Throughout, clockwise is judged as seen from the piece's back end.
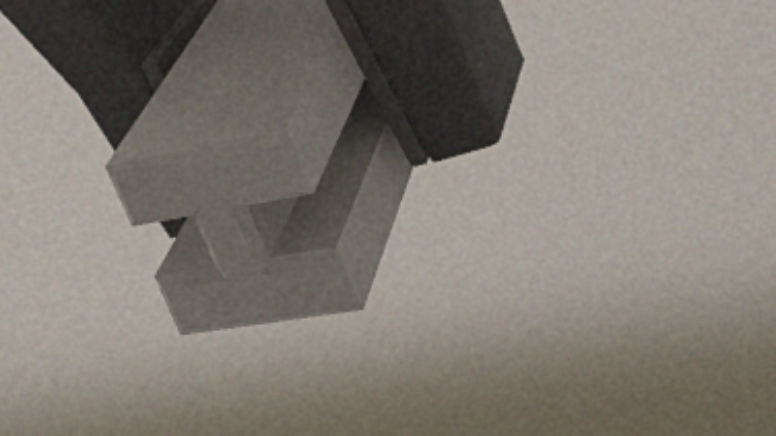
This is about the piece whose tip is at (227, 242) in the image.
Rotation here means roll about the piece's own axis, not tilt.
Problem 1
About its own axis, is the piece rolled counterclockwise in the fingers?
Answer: Yes
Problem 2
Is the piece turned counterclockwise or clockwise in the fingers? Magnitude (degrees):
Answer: Counterclockwise, 6°
